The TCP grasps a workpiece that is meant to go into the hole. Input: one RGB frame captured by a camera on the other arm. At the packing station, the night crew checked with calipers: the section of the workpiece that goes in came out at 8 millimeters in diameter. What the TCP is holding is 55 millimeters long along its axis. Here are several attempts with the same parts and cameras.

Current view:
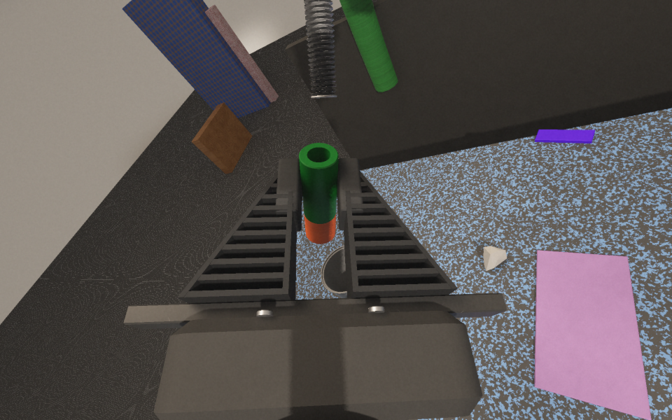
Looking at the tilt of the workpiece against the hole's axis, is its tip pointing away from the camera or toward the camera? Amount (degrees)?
30° toward
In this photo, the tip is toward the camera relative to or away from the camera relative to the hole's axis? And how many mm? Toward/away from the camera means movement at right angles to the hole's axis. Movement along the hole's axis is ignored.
9.8 mm toward
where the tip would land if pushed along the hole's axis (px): [324, 171]

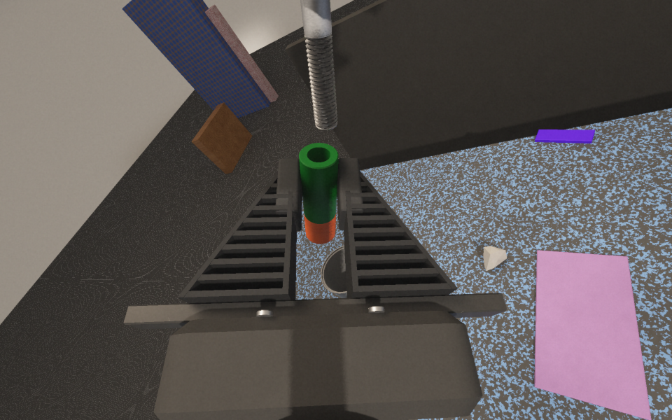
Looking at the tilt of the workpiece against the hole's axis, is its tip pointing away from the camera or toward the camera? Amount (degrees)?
3° toward
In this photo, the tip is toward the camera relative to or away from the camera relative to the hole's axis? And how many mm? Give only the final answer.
2.3 mm toward
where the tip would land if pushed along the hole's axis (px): [326, 158]

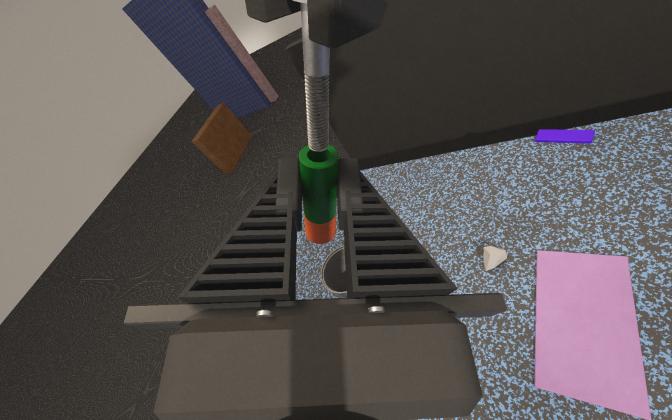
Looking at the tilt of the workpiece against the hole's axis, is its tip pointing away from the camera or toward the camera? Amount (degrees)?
0°
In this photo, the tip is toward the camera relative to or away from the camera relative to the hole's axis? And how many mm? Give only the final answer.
0.0 mm
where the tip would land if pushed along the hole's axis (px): [318, 154]

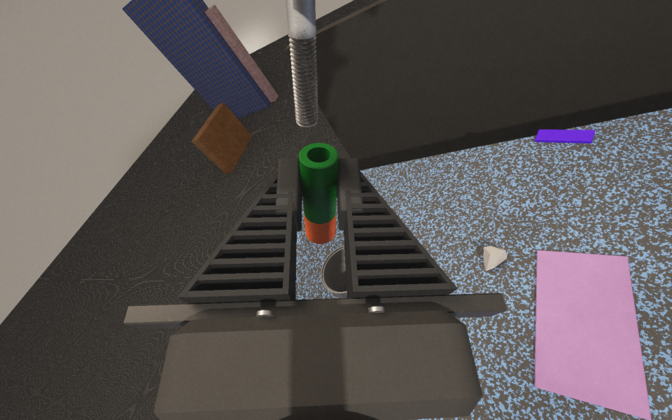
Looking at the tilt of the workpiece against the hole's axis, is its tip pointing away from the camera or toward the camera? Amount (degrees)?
0°
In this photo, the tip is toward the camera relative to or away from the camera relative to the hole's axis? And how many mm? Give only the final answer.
0.7 mm away
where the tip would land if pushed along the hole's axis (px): [308, 153]
